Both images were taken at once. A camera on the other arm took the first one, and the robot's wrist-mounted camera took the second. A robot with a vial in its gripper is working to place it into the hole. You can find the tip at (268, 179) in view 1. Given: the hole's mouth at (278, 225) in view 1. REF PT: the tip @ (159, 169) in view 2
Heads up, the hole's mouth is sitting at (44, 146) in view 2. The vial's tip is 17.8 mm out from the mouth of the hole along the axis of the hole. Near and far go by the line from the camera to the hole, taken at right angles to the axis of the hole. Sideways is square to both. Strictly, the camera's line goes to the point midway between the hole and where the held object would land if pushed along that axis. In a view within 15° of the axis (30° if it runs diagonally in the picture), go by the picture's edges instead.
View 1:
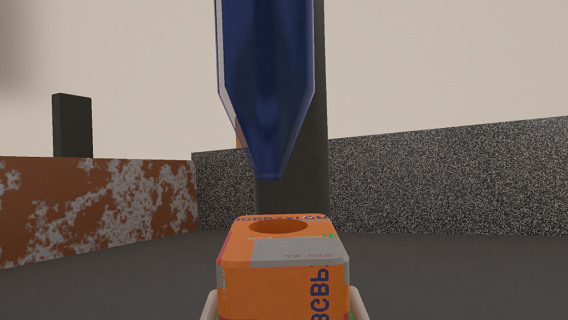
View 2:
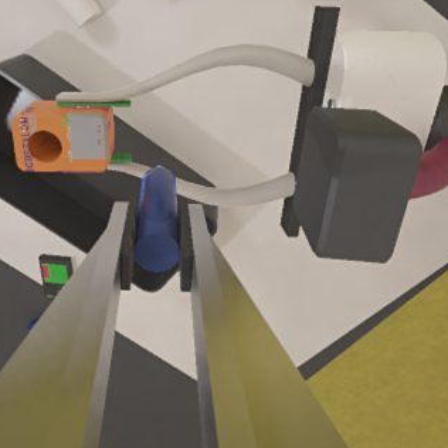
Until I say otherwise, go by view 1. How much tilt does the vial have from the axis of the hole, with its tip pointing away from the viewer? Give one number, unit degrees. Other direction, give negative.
0.0
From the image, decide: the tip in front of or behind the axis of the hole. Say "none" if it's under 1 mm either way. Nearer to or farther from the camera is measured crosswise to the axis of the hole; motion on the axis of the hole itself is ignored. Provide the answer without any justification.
In front
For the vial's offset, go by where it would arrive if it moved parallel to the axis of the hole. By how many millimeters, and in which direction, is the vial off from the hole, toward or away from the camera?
46.8 mm toward the camera
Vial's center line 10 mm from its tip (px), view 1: (266, 95)
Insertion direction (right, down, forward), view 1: [0.02, 1.00, 0.10]
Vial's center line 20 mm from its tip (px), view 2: (158, 196)
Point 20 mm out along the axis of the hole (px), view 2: (28, 167)
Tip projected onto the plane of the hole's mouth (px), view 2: (160, 150)
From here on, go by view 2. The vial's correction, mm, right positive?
-43.5 mm
